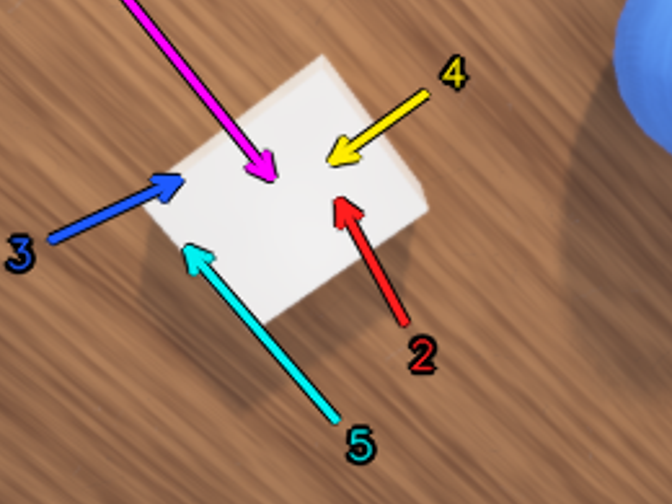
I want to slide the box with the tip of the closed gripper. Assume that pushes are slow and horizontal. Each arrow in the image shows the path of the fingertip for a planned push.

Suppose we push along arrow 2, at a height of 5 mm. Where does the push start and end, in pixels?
From [404, 322] to [339, 202]

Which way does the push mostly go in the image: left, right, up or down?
up

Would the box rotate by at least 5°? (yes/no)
yes
